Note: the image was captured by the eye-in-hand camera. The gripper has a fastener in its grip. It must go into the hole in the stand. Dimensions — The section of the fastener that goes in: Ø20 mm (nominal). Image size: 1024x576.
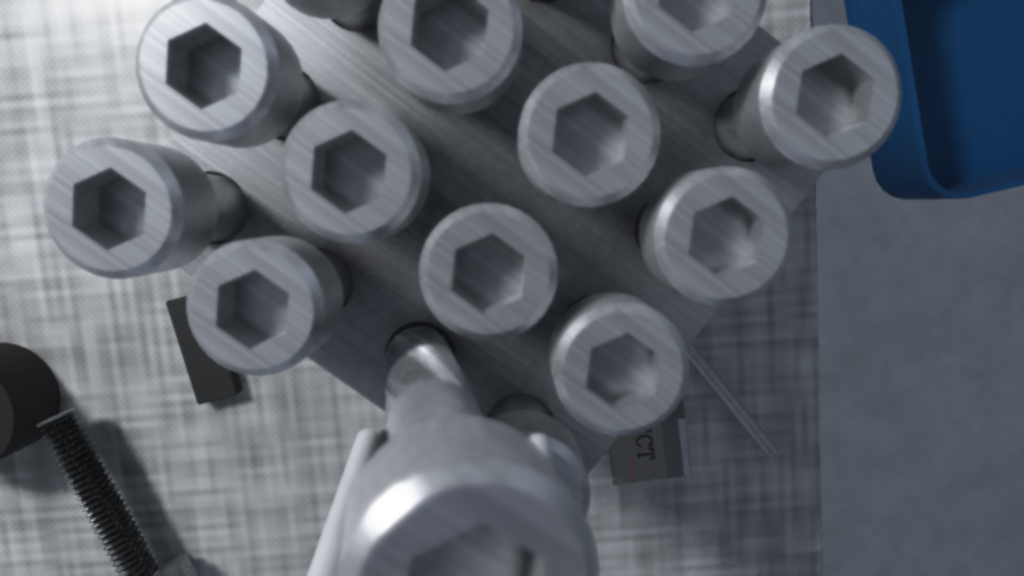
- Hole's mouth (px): (420, 356)
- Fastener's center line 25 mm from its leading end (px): (423, 379)
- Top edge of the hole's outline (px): (419, 321)
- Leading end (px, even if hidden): (418, 358)
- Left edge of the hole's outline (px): (384, 356)
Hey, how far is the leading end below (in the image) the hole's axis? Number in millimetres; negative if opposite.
0.0
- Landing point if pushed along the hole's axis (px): (420, 356)
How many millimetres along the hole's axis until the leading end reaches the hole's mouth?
Hard to tell when looking along the axis: about 0 to 12 mm. A side view would help.
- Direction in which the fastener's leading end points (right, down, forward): [-0.18, -0.11, 0.98]
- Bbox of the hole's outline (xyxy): [384, 321, 455, 390]
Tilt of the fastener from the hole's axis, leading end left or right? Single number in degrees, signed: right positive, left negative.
-10.3
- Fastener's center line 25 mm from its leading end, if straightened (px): (406, 380)
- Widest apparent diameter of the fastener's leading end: 62 px
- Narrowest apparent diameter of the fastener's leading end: 59 px
